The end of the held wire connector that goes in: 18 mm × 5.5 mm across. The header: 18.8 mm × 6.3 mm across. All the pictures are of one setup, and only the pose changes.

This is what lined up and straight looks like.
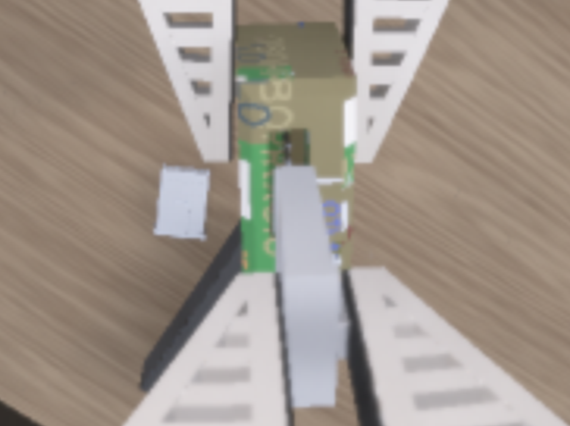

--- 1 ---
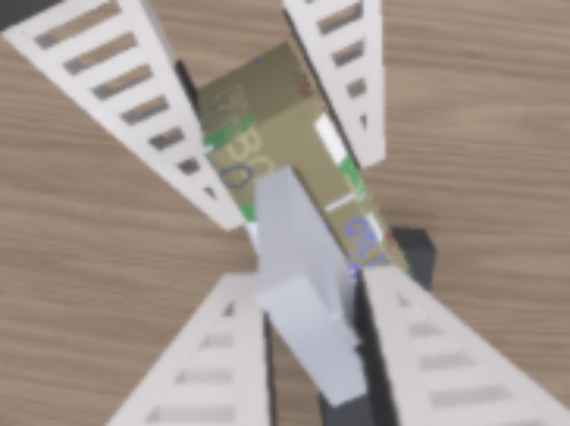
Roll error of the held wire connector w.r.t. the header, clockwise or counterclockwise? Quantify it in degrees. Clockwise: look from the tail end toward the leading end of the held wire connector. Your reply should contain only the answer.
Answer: Counterclockwise, 0.9°

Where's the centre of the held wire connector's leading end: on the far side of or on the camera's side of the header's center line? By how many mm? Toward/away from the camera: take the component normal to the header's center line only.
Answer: Camera's side, 3 mm

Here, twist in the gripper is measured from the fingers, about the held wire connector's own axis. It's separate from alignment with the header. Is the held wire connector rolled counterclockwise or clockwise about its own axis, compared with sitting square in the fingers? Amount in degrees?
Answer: Counterclockwise, 27.5°
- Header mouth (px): (305, 224)

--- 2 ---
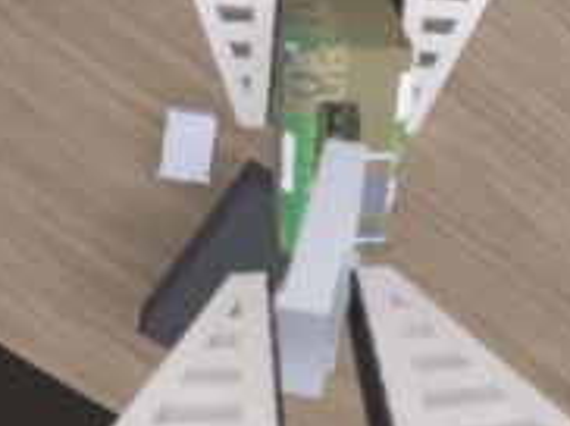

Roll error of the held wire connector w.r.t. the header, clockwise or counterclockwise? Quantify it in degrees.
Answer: Clockwise, 0.3°

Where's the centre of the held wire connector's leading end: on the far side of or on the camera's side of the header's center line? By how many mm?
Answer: 0 mm

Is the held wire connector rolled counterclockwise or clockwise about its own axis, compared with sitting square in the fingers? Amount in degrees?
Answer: Clockwise, 0.3°
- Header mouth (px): (336, 160)

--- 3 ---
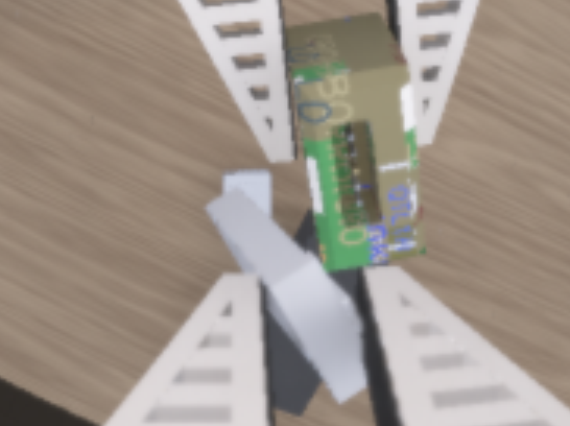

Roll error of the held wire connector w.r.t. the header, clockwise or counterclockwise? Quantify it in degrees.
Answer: Counterclockwise, 16.2°

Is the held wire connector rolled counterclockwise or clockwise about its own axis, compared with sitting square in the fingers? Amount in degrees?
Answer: Counterclockwise, 25.5°
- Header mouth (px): (357, 175)

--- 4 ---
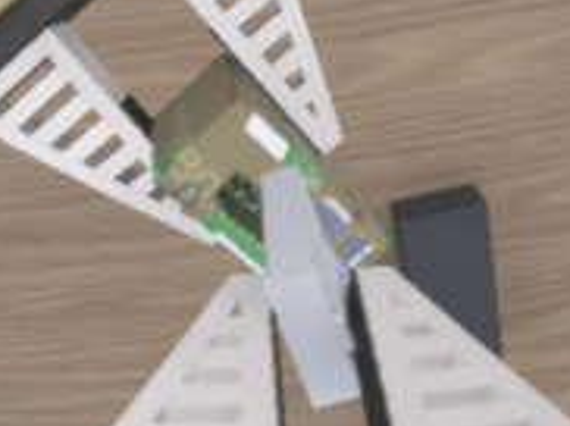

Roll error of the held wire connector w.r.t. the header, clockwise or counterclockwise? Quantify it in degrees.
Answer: Clockwise, 24.9°

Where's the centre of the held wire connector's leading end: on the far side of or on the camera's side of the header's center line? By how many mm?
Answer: Camera's side, 2 mm

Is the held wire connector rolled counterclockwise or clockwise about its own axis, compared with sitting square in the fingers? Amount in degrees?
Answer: Counterclockwise, 17.2°
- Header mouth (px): (268, 224)

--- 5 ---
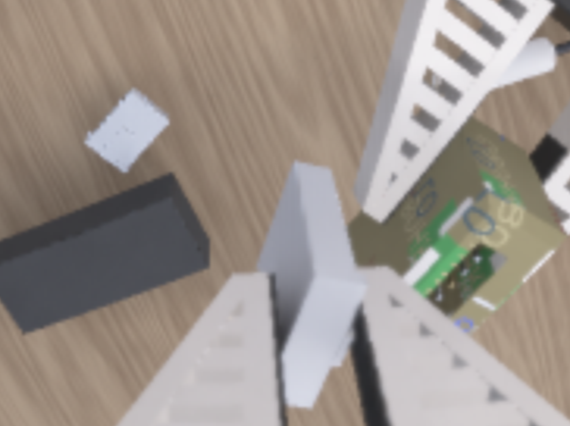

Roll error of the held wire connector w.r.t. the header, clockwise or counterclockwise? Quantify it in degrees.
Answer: Counterclockwise, 17.4°

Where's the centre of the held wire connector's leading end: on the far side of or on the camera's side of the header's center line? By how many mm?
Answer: Camera's side, 20 mm

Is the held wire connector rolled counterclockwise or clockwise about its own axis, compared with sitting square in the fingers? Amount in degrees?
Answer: Clockwise, 17.3°
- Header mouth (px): (454, 291)

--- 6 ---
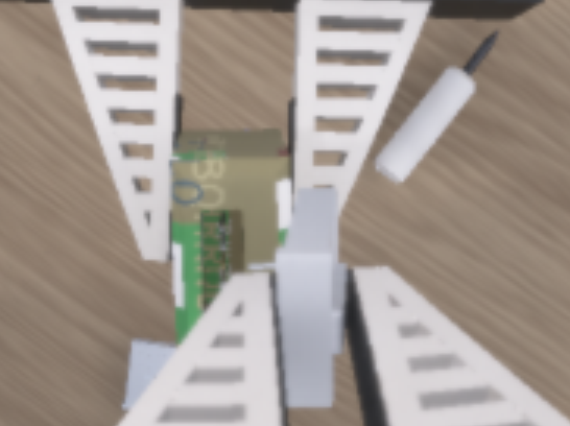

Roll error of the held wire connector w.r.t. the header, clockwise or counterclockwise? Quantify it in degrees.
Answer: Counterclockwise, 0.8°

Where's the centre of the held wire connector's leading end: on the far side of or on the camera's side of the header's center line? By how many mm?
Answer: Camera's side, 3 mm

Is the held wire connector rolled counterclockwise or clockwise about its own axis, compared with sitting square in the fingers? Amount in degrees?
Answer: Counterclockwise, 0.3°
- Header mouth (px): (222, 270)

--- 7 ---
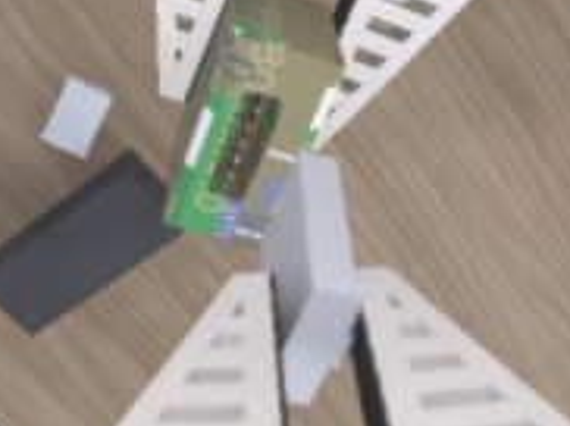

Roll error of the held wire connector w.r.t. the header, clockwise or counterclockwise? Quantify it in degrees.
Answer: Counterclockwise, 3.6°

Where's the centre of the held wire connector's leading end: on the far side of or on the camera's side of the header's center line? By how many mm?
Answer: Far side, 3 mm

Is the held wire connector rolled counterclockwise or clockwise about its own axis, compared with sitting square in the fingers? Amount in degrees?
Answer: Clockwise, 17.1°
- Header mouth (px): (244, 148)
